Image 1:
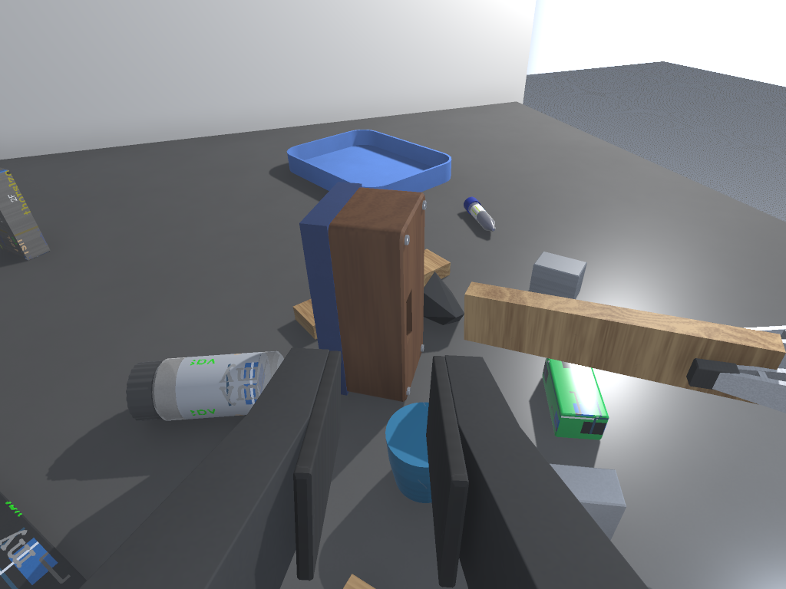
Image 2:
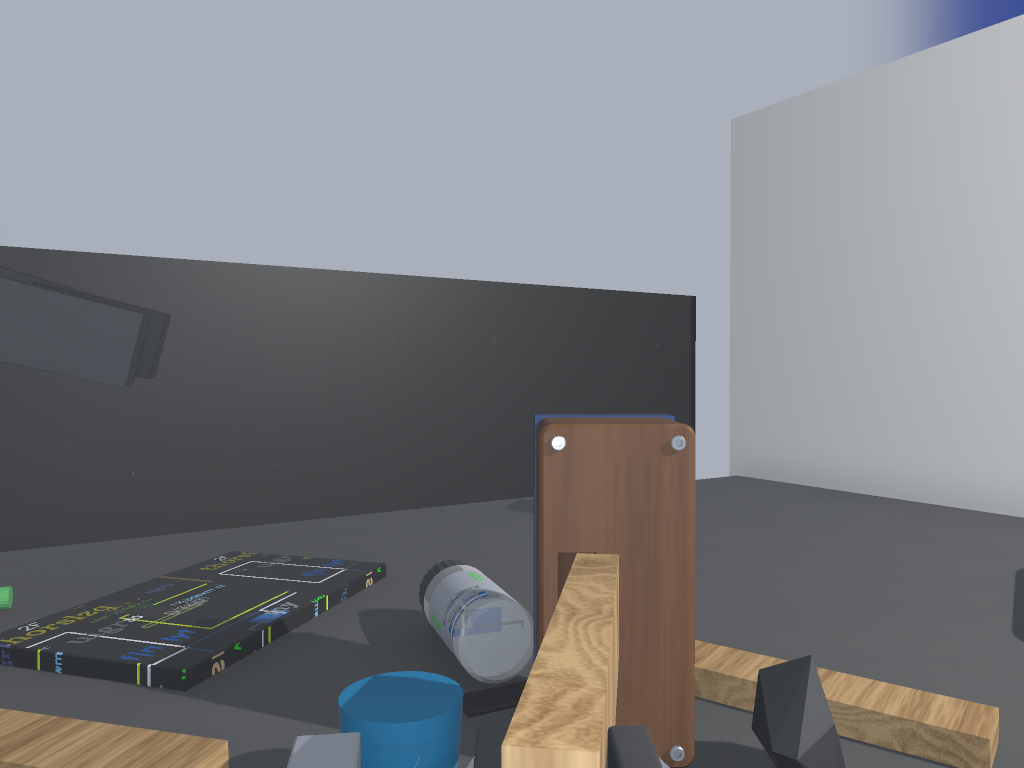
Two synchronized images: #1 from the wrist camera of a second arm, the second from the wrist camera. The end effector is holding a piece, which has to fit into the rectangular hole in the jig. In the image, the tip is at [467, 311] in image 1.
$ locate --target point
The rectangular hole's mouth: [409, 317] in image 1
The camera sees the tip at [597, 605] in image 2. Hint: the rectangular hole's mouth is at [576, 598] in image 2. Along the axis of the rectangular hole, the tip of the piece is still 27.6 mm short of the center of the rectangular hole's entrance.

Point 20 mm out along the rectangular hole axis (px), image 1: [449, 323]
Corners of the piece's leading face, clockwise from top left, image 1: [471, 281], [470, 326], [463, 339], [464, 294]
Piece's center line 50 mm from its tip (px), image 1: [580, 333]
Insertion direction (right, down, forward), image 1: [-0.96, -0.13, 0.24]
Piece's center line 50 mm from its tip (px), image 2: [586, 669]
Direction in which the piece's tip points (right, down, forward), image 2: [0.16, 0.03, 0.99]
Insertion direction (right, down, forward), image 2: [0.00, -0.02, 1.00]
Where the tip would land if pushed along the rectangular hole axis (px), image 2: [587, 576]
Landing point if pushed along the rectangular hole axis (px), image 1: [410, 303]
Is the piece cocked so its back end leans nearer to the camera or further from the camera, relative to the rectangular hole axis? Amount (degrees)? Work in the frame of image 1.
Nearer, 9°
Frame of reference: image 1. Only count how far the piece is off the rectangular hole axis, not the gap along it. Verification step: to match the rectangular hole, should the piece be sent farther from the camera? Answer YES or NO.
YES
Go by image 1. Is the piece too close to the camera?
Yes.
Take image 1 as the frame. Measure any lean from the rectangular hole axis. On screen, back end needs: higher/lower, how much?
Higher, 3°
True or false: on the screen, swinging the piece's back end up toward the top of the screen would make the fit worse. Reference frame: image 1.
False
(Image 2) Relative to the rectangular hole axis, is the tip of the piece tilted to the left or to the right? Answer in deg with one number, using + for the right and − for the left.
8
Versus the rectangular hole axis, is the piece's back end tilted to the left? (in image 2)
Yes
